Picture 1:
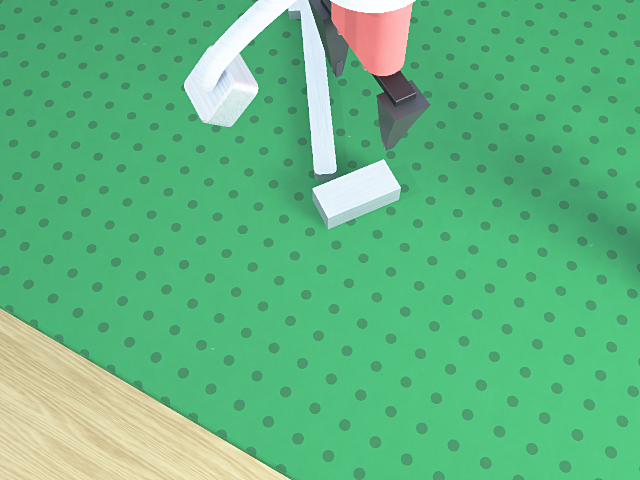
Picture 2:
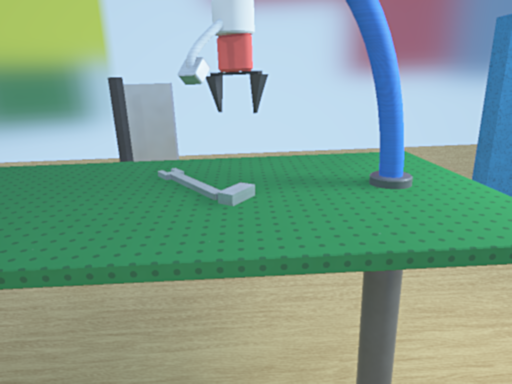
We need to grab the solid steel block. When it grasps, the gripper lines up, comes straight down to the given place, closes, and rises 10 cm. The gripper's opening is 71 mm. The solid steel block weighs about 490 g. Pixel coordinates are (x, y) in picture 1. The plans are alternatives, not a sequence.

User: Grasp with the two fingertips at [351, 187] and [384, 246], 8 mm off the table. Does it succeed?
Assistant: No

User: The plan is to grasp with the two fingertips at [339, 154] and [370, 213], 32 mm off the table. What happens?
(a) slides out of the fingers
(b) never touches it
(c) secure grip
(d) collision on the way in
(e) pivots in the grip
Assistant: b

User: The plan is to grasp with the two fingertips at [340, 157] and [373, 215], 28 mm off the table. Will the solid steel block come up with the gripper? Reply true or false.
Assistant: false

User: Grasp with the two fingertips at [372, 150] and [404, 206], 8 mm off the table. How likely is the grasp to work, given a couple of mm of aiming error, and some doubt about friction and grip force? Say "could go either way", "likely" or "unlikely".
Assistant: could go either way

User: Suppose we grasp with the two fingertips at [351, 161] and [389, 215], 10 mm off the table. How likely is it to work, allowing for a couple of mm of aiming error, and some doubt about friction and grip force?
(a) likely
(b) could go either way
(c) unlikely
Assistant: a

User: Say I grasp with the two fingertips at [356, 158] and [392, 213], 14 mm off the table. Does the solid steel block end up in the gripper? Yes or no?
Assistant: Yes

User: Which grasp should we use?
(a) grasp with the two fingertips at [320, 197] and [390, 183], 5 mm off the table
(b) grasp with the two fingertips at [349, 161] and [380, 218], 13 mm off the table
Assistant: (b)

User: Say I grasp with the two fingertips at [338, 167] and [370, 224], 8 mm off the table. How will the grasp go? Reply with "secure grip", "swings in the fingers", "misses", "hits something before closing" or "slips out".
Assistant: hits something before closing
